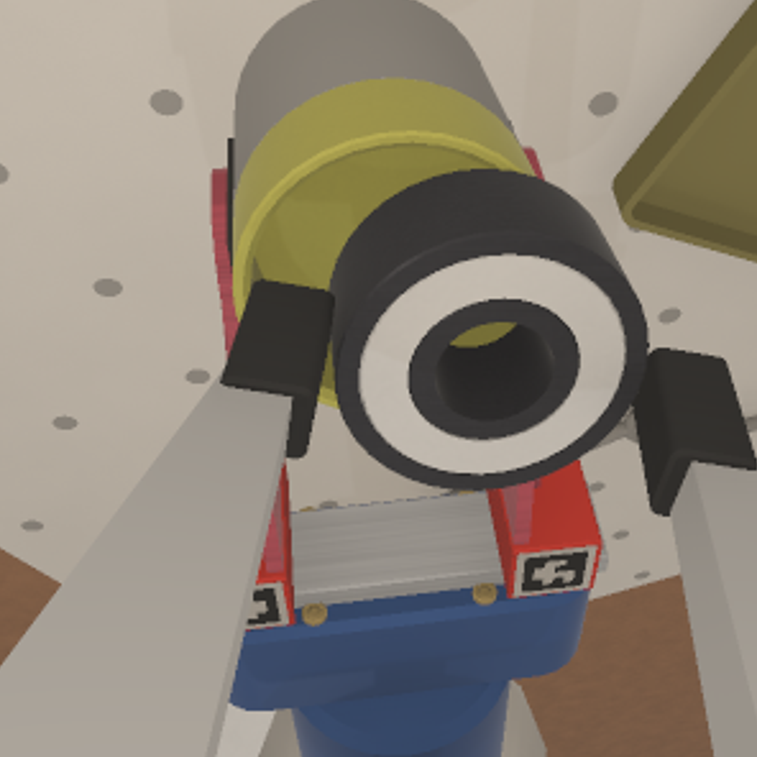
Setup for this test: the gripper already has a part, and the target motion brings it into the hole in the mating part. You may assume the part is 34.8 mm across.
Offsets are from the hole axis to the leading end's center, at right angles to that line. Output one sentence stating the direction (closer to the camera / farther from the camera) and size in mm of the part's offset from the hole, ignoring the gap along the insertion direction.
The part is 3.2 mm farther from the camera.

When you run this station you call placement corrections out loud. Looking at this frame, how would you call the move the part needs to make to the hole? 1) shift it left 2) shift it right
1

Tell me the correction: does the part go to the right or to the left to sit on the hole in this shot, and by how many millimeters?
To the left, 7.7 millimeters
